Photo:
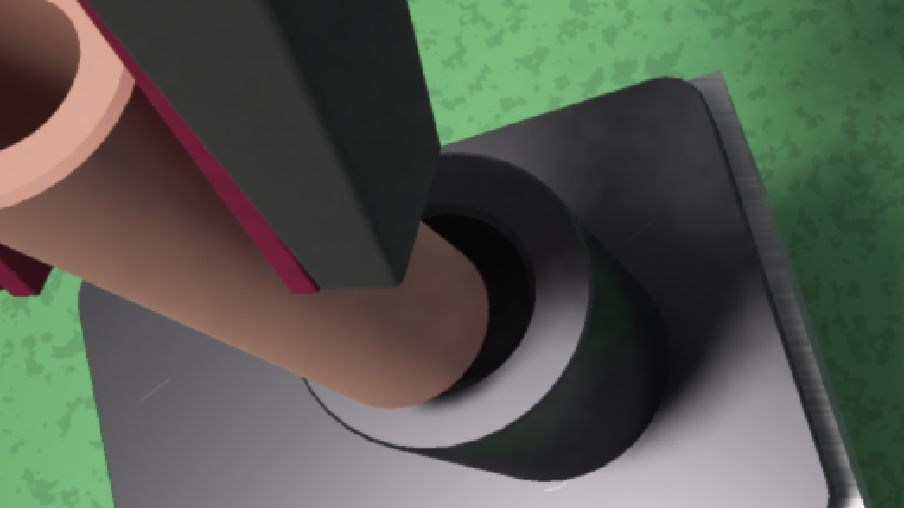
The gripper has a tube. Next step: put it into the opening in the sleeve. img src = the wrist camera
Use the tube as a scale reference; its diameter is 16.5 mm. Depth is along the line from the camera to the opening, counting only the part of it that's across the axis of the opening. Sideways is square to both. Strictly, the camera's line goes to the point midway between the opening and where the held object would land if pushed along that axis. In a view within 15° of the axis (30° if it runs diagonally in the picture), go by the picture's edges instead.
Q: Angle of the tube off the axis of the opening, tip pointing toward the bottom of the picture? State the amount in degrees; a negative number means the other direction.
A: 2
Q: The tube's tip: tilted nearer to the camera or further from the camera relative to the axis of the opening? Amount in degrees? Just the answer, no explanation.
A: 6° nearer
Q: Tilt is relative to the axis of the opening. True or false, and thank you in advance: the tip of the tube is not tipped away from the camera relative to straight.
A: True
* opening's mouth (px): (438, 296)
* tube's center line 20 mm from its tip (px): (281, 248)
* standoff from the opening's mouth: 4.9 mm
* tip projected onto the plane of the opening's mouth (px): (423, 331)
